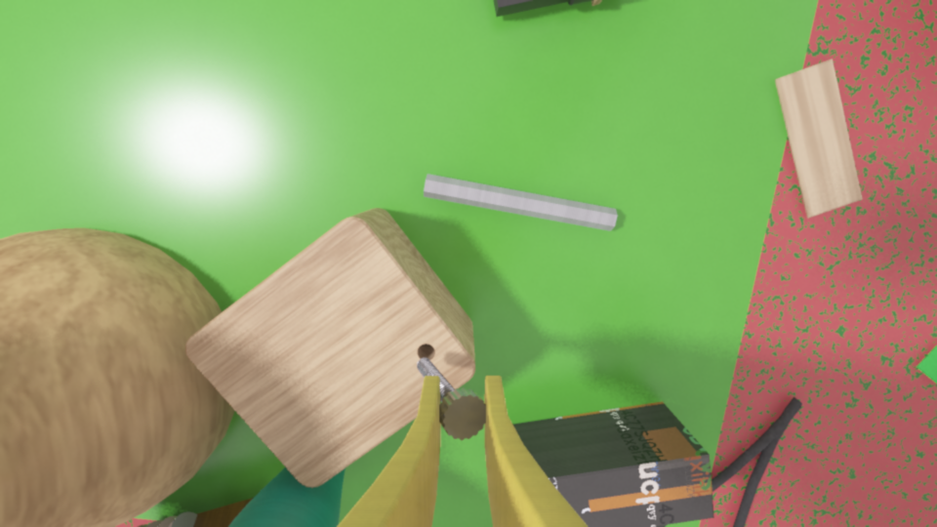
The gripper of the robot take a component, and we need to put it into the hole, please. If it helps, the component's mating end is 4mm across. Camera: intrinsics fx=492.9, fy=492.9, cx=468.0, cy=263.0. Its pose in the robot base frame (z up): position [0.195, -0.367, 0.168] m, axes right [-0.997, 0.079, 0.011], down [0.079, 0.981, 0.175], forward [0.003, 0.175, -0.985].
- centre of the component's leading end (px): (423, 364)
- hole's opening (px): (426, 352)
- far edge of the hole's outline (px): (424, 360)
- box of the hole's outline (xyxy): [417, 343, 435, 360]
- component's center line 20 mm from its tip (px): (448, 396)
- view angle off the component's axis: 26°
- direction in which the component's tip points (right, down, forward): [-0.36, -0.16, 0.92]
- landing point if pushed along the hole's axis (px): (426, 352)
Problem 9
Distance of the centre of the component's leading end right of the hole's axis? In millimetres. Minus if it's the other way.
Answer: 0.0
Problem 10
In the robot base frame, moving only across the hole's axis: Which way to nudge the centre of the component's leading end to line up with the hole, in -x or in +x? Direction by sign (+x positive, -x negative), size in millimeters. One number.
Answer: 0.0
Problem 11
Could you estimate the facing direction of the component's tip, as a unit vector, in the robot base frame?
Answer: [0.35, -0.02, -0.94]
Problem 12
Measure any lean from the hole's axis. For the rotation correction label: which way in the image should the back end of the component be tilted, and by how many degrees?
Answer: Left, 20°
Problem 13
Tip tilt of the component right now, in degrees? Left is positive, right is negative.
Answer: +20°
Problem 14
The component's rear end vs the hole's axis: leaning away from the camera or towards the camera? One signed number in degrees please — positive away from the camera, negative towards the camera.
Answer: -5
